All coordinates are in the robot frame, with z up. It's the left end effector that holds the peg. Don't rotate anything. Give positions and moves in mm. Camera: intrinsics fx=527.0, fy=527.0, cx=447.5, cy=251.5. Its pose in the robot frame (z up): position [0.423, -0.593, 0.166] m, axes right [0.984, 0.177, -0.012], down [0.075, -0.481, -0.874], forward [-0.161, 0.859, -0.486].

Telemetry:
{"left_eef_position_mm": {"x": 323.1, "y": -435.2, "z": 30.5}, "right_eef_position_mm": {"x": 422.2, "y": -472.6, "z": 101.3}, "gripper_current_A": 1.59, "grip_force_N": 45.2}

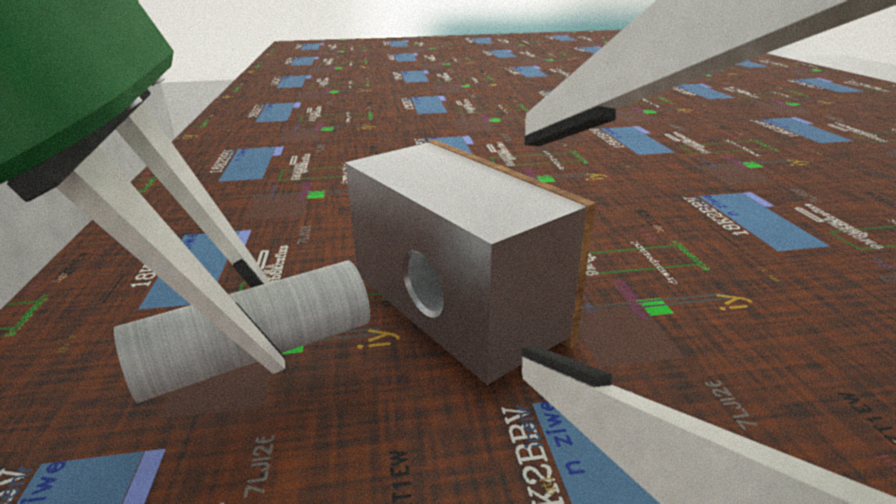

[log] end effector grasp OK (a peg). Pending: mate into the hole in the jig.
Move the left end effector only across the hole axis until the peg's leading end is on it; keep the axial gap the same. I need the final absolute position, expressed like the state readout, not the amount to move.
{"x": 327.4, "y": -439.1, "z": 25.5}

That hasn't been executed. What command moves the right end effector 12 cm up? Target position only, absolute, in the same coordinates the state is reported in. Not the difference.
{"x": 422.2, "y": -472.6, "z": 221.3}
